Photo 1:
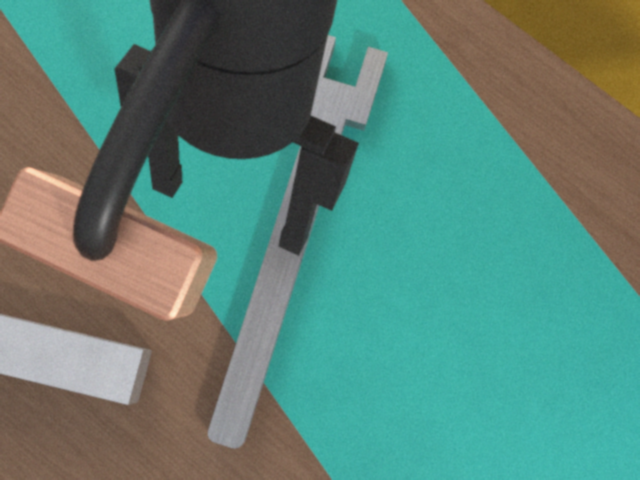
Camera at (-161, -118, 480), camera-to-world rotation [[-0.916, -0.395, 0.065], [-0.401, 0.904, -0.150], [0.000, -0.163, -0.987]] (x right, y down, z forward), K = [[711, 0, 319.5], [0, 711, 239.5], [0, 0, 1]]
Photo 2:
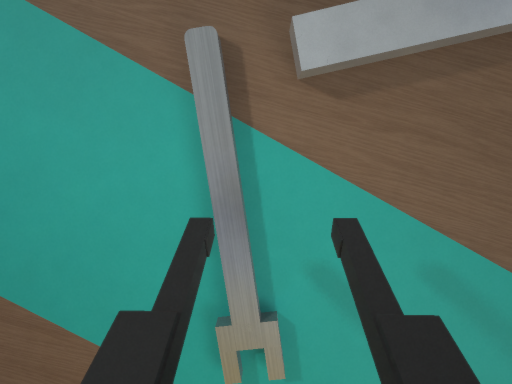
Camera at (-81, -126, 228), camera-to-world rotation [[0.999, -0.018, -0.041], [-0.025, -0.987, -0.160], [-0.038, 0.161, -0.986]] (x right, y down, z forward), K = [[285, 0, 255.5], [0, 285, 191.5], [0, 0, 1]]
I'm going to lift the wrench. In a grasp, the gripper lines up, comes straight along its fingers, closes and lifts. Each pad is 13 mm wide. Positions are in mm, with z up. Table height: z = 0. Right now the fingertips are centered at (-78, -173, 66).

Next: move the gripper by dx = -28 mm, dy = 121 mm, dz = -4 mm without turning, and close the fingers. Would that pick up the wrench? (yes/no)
no

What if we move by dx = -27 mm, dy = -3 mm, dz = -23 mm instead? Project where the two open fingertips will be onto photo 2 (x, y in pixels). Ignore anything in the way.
(180, 222) and (282, 222)

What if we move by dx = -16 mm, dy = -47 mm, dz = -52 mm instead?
(208, 265) and (295, 266)

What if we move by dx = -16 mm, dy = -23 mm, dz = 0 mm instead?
(189, 262) and (303, 263)

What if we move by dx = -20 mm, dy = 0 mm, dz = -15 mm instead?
(187, 220) and (295, 220)
